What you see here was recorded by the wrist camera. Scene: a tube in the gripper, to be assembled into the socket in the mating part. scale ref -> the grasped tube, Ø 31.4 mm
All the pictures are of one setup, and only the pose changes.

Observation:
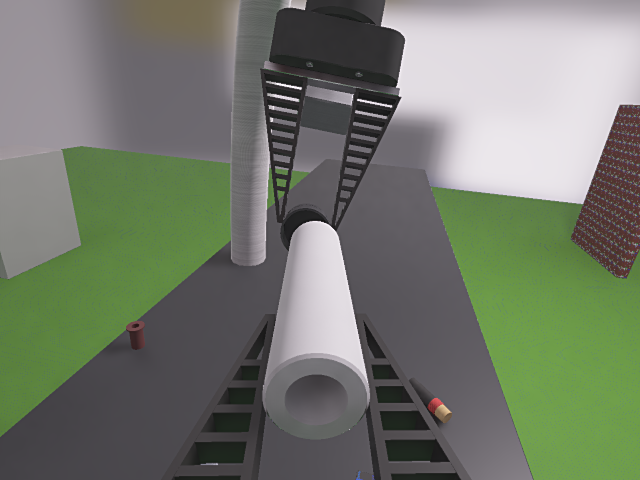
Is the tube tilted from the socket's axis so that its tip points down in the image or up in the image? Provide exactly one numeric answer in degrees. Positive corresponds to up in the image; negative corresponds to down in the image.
5

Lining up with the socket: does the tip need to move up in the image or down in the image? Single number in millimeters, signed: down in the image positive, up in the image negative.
-3

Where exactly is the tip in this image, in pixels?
(315, 244)

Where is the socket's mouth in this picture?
(305, 233)

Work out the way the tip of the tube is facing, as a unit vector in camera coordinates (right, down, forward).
[-0.02, -0.33, 0.94]

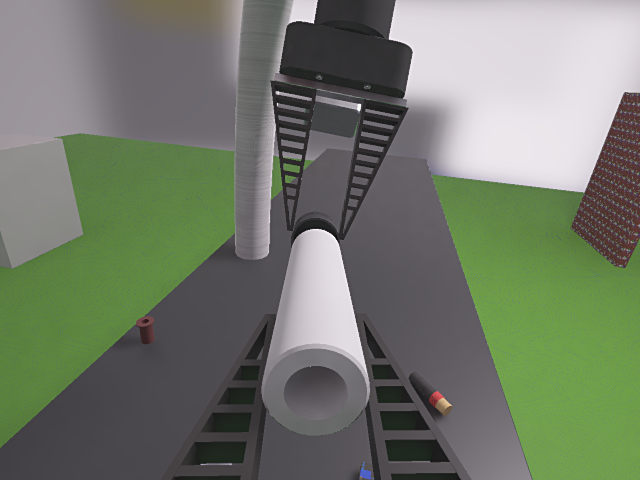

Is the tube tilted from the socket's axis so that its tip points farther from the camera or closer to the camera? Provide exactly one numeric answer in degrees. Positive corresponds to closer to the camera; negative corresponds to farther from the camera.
0

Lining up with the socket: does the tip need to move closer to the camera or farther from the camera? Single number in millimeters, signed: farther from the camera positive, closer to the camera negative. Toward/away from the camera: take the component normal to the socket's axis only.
0

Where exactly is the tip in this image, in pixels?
(315, 252)

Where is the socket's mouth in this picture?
(315, 241)

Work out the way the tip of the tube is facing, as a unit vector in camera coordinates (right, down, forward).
[-0.01, -0.27, 0.96]

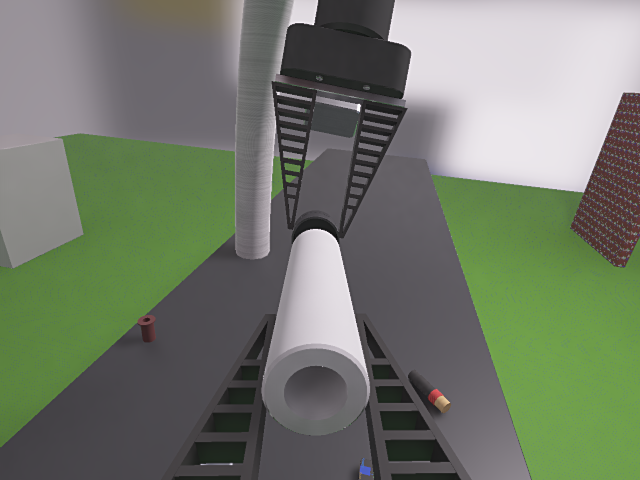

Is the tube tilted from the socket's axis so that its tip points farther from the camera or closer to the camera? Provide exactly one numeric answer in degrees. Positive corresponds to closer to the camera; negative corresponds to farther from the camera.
0

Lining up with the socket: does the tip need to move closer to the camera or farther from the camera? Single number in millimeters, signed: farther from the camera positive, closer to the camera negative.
0

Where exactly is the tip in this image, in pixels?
(315, 252)

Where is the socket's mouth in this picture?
(315, 240)

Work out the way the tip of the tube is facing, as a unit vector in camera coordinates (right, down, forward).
[-0.02, -0.27, 0.96]
